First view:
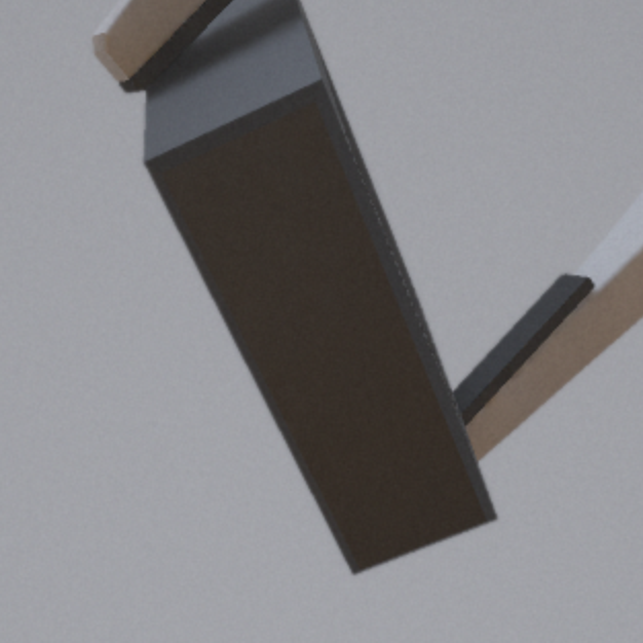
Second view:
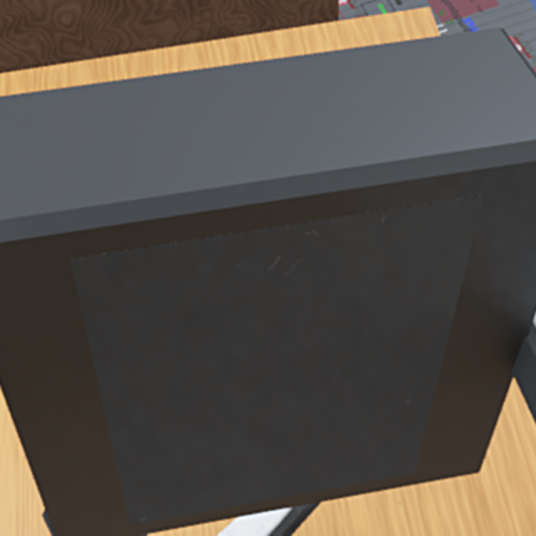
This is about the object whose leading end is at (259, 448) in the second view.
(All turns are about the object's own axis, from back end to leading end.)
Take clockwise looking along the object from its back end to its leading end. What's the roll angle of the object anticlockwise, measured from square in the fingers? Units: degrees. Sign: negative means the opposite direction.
15
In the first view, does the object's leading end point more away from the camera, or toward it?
Toward
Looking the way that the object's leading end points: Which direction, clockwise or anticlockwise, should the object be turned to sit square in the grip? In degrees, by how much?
Clockwise, 15°
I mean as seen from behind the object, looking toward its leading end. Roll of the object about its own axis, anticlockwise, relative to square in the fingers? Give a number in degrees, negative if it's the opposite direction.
15
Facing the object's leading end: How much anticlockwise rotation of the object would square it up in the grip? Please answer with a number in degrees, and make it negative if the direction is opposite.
15
